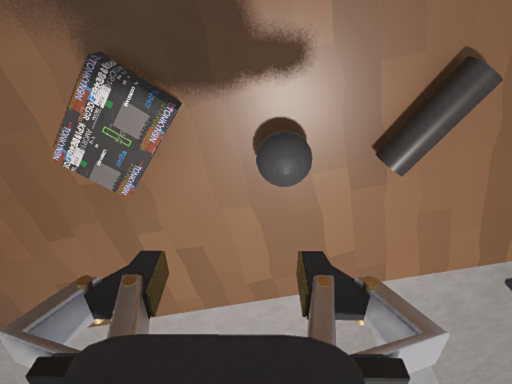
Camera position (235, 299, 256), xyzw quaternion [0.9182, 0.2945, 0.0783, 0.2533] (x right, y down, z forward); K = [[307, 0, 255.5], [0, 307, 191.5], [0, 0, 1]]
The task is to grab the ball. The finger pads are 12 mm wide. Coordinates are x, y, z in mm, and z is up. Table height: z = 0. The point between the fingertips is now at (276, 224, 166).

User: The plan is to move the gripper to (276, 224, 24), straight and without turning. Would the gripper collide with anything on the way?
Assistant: Yes

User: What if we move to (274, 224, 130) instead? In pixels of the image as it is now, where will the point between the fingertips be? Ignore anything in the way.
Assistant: (233, 208)

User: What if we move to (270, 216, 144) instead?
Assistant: (215, 232)

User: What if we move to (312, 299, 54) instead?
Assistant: (356, 90)

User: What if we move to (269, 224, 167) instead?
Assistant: (216, 255)

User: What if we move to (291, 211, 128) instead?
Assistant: (246, 237)

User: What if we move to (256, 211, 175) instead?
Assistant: (165, 277)

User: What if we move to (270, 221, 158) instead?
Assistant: (217, 246)

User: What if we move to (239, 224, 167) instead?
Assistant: (145, 218)
